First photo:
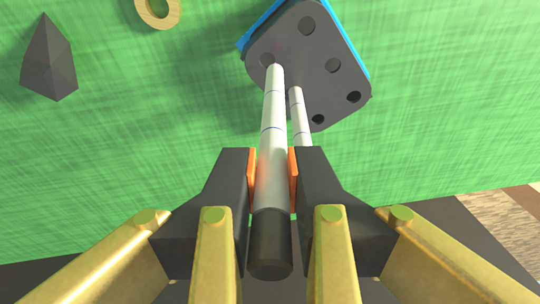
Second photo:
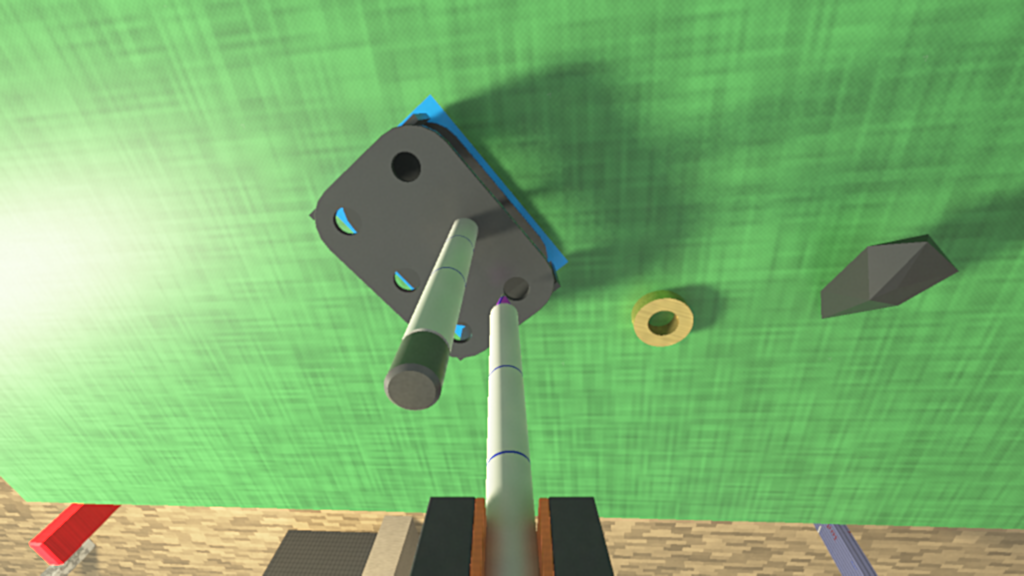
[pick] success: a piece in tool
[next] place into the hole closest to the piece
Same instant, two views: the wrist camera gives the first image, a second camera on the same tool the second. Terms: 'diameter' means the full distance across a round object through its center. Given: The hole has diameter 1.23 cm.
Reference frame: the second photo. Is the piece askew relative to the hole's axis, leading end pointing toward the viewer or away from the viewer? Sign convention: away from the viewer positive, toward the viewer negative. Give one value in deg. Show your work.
Leading end at (503, 294)
50 mm back along its center line: (505, 363)
If it were straight, that would be at (502, 354)
The difference has a component of 8.5 px away from the viewer
At about 2.49 px/mm, that's 8.5 / 2.49 = 3.4 mm
Its tail end leans asin(3.4 / 50) = 4° that way, so its leading end points toward the viewer
Answer: -4
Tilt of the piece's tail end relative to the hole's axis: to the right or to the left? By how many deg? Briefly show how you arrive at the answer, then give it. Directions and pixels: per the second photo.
Leading end at (503, 294)
50 mm back along its center line: (505, 363)
If it were straight, that would be at (502, 354)
The difference has a component of 2.6 px to the right
At about 2.92 px/mm, that's 2.6 / 2.92 = 0.9 mm
Its tail end leans asin(0.9 / 50) = 1° that way, so its leading end points to the left
Answer: 1° right
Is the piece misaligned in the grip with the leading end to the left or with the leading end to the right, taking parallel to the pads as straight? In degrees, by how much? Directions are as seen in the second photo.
2° left
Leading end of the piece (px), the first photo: (275, 63)
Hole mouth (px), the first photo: (267, 60)
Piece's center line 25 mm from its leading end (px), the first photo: (274, 76)
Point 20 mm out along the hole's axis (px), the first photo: (266, 72)
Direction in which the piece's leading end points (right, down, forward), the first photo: [0.03, -0.64, 0.76]
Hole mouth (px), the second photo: (516, 289)
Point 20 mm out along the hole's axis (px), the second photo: (517, 308)
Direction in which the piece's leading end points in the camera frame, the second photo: [-0.03, -0.46, 0.89]
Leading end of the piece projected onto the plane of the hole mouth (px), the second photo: (503, 289)
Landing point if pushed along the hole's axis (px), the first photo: (275, 60)
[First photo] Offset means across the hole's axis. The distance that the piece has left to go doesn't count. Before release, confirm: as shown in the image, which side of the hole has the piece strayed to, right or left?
Right
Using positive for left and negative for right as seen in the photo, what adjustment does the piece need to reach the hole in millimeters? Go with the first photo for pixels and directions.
+5.9 mm
